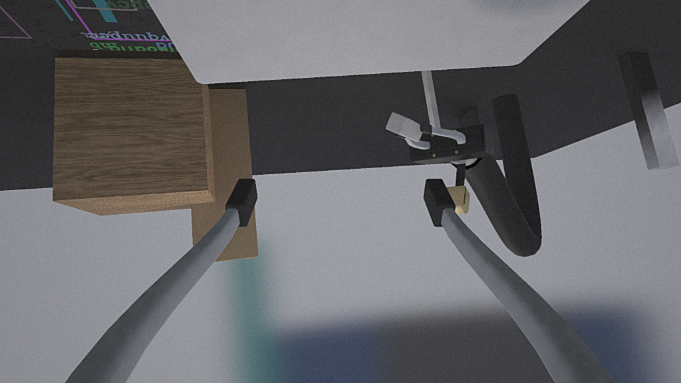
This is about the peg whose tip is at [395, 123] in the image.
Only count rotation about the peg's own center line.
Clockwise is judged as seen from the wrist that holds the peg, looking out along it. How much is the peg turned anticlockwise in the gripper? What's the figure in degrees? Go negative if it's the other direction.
30
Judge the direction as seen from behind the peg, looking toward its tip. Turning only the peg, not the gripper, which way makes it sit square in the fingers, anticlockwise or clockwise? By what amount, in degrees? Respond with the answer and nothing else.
30° clockwise
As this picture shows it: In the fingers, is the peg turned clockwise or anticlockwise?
clockwise
